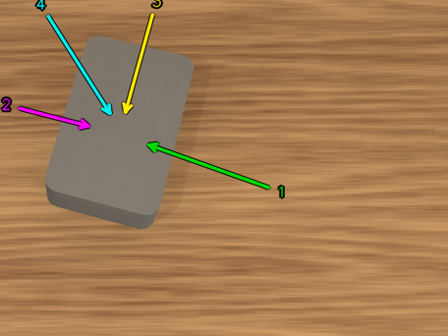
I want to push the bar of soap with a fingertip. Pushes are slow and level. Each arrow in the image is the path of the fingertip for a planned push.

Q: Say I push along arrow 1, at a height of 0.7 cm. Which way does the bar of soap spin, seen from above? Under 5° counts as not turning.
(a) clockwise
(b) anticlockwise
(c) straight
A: c
